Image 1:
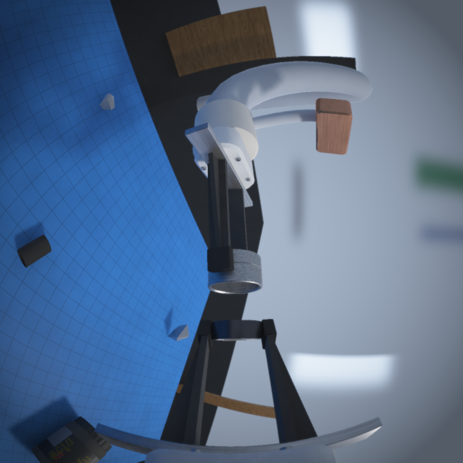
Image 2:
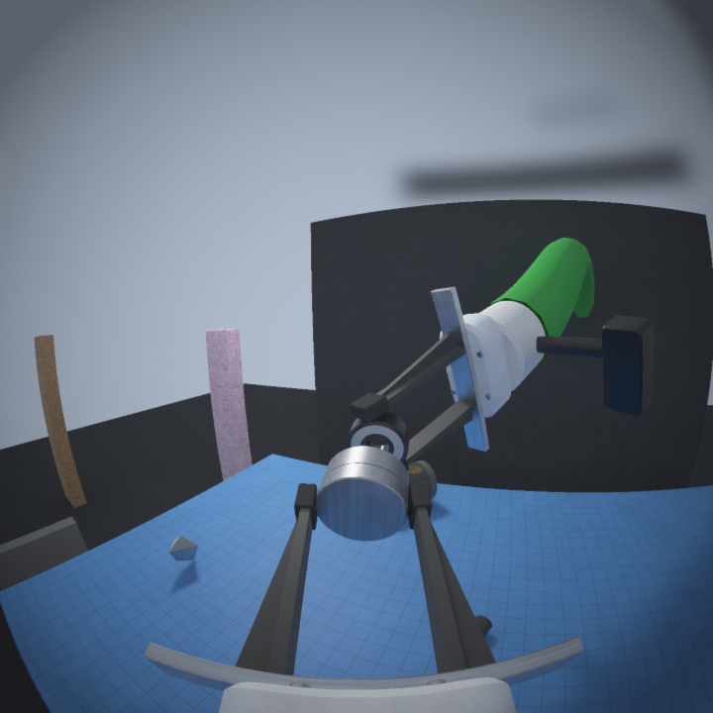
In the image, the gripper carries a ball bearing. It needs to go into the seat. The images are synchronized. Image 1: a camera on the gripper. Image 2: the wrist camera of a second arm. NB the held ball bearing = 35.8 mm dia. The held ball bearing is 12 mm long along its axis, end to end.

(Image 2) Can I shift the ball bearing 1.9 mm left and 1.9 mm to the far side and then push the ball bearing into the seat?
Not yet. Tilt the ball bearing's rear end 2° left, pivoting on its leading end. Then make that move, and guide it straight in.
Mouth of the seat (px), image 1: (235, 288)
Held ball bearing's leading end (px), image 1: (236, 323)
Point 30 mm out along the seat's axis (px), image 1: (235, 327)
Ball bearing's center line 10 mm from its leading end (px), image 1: (236, 336)
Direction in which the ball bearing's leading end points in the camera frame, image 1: [0.00, -0.85, 0.52]
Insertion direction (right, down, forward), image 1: [-0.01, -0.88, 0.48]
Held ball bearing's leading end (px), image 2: (376, 448)
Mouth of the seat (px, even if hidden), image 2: (367, 479)
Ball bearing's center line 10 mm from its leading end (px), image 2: (379, 438)
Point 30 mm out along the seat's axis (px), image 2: (373, 447)
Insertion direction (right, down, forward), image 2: [-0.15, 0.31, -0.94]
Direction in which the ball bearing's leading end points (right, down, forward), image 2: [-0.20, 0.32, -0.93]
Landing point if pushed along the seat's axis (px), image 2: (371, 477)
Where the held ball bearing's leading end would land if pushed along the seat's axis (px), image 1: (236, 287)
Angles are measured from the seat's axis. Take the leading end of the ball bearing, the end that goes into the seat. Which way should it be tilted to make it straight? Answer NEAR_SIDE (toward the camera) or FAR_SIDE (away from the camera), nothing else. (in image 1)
NEAR_SIDE
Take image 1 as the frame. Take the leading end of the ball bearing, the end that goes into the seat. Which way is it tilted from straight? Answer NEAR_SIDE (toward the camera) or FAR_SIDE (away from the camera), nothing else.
FAR_SIDE
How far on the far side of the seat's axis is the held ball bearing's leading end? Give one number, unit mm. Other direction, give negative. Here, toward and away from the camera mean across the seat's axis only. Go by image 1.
-2.5
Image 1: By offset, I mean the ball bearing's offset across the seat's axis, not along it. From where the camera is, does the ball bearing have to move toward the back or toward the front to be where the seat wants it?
back
